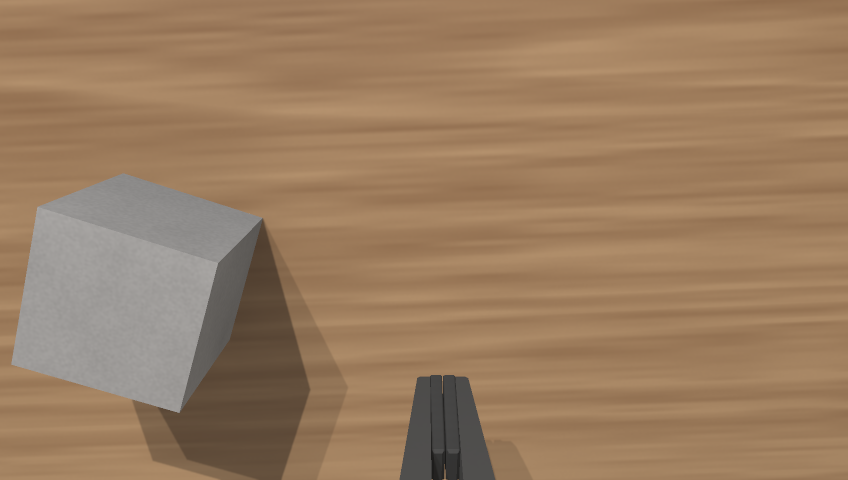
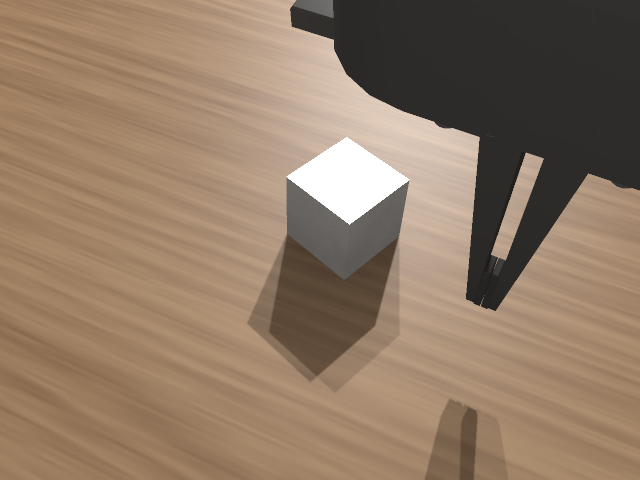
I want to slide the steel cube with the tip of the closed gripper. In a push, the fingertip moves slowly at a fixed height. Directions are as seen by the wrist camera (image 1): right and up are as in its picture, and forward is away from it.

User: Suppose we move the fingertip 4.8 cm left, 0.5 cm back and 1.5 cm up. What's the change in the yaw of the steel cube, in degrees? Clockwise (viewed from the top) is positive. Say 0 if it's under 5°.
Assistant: 0
